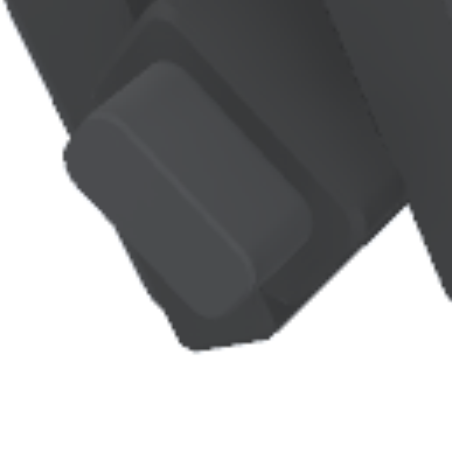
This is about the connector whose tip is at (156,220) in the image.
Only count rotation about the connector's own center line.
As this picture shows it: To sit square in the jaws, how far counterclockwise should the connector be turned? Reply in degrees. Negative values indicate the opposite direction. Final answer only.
-26
